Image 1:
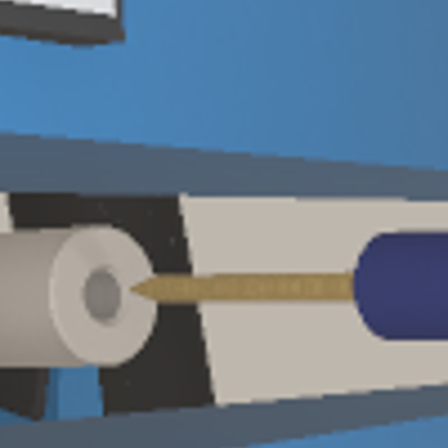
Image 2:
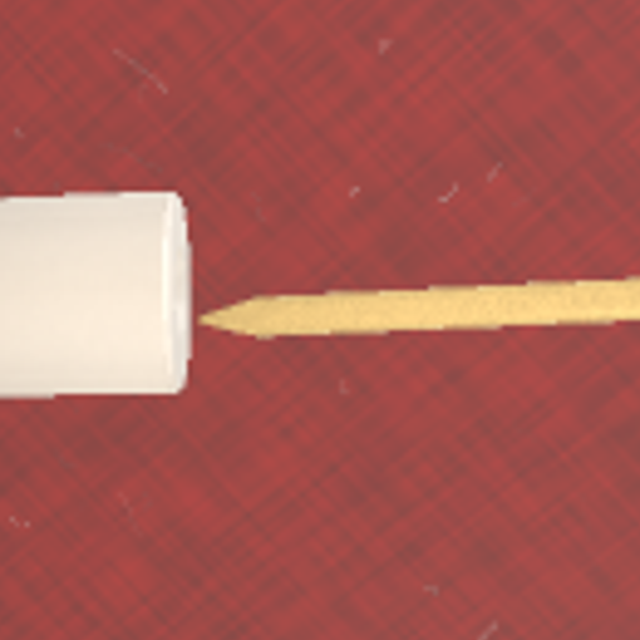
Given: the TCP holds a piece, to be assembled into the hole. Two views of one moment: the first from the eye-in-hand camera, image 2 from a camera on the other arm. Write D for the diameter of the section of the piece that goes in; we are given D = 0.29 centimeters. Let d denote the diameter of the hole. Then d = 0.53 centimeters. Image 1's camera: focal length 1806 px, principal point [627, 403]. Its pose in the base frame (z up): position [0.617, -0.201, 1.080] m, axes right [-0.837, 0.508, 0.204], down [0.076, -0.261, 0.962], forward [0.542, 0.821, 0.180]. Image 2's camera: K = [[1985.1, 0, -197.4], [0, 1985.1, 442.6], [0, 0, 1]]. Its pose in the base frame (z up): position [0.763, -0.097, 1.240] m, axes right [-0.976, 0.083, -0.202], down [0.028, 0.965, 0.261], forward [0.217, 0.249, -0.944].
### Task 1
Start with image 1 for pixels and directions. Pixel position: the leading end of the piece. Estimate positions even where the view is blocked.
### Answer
[130, 289]
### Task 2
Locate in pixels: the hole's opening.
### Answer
[107, 295]
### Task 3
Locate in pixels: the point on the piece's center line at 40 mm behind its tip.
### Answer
[420, 285]
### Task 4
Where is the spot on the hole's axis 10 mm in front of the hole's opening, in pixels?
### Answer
[174, 292]
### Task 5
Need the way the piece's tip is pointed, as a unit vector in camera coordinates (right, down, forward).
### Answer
[-0.84, -0.03, 0.54]
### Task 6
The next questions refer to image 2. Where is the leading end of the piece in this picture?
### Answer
[199, 319]
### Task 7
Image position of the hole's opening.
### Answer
[180, 292]
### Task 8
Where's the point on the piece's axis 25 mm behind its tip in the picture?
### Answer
[558, 303]
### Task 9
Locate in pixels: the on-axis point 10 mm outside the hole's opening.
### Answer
[319, 288]
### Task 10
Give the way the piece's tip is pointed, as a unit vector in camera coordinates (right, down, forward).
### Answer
[-0.95, 0.03, 0.32]
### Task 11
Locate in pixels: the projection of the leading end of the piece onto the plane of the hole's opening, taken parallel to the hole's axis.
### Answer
[181, 320]
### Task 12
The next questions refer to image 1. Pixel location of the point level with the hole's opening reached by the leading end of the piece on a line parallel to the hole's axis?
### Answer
[122, 289]
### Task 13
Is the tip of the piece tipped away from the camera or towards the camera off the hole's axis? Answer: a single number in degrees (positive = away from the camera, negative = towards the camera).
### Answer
+1
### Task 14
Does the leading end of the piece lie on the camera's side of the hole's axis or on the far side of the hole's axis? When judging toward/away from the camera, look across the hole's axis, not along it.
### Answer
Far side
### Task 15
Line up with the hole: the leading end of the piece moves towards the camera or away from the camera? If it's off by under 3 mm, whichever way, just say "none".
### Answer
none
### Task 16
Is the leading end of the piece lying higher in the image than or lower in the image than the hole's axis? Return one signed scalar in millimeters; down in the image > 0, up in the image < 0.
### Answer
-0.6
